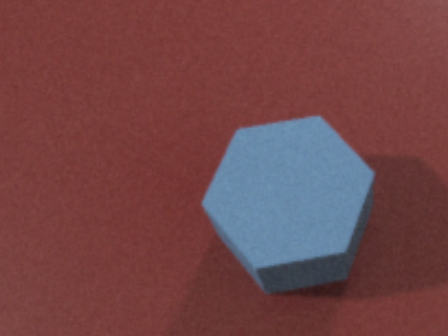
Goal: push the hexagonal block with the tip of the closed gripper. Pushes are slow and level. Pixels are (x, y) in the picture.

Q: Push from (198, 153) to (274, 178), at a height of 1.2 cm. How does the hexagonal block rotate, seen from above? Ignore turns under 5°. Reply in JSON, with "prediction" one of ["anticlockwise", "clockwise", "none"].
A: {"prediction": "clockwise"}
